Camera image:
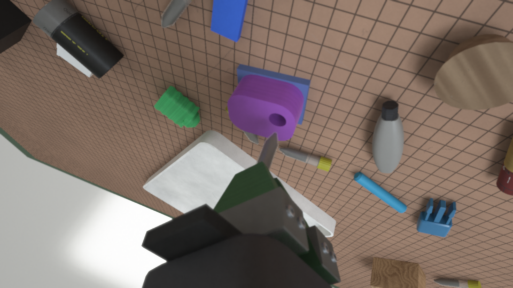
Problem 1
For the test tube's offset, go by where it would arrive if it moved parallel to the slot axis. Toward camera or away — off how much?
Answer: 1.5 mm toward the camera.
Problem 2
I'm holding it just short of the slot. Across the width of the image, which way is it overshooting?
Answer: To the right.
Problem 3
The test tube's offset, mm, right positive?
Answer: 2.1 mm
